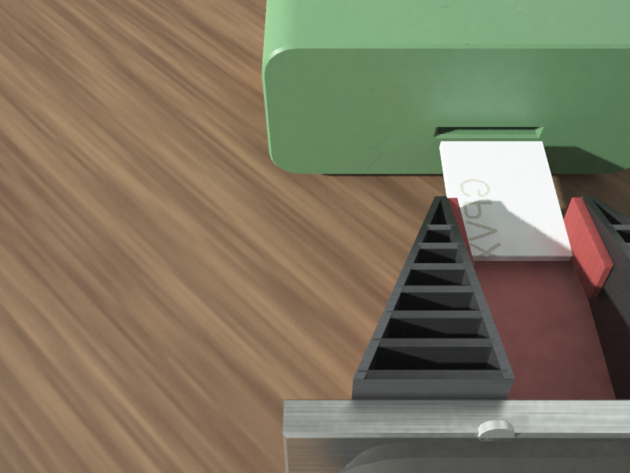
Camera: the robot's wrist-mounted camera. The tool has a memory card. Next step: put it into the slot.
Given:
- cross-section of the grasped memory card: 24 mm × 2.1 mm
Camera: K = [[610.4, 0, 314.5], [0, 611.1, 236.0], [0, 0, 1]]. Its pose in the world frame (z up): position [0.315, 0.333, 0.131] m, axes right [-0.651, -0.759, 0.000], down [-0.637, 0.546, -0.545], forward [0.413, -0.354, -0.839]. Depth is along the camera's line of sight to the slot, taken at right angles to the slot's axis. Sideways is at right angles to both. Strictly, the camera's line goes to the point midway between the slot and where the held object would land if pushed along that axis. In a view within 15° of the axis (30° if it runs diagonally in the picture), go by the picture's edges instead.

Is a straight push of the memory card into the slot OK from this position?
Yes. It's lined up and straight, so guide it straight in.
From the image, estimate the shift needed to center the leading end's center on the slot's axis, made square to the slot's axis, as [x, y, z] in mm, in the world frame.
[0.0, 0.0, -0.1]
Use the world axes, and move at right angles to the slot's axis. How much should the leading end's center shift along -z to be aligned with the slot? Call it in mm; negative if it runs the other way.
0.1
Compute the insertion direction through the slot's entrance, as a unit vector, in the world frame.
[0.76, -0.65, 0.00]
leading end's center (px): (490, 143)
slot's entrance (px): (487, 132)
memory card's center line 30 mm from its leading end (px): (512, 250)
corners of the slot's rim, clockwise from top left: (438, 128), (540, 128), (536, 136), (436, 136)
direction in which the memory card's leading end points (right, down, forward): [0.00, -0.84, 0.54]
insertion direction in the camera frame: [0.00, -0.84, 0.54]
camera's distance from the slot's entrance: 15.6 cm
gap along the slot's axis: 3.7 mm
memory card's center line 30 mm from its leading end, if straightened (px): (512, 250)
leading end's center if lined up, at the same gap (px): (490, 144)
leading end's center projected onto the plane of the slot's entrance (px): (488, 132)
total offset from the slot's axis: 0.1 mm
